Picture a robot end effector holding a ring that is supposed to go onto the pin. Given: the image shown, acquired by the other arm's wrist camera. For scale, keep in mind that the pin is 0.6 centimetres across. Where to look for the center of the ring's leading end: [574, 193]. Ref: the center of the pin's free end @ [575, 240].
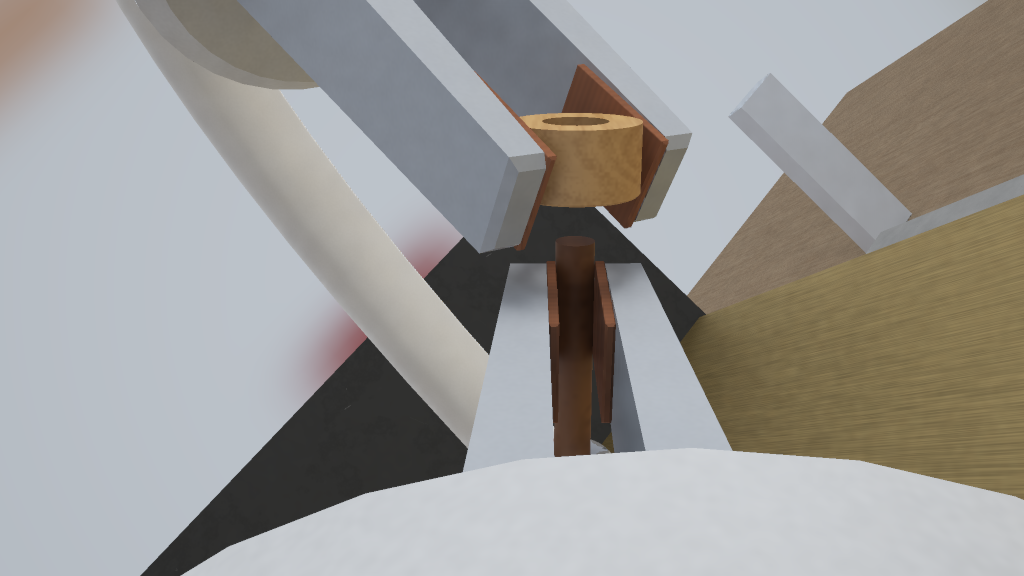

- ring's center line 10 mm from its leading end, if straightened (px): [575, 122]
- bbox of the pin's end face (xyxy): [555, 235, 595, 246]
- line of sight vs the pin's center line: 75°
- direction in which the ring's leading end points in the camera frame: [0.01, 0.95, 0.31]
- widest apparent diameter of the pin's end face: 39 px
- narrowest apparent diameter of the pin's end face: 10 px
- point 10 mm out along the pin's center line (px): [576, 176]
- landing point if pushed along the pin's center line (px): [573, 253]
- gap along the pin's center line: 8.9 mm
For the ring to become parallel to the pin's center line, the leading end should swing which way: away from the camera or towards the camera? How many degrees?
0°
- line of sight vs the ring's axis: 78°
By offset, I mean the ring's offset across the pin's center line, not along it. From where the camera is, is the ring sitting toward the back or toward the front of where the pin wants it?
front
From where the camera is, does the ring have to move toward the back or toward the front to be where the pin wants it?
back
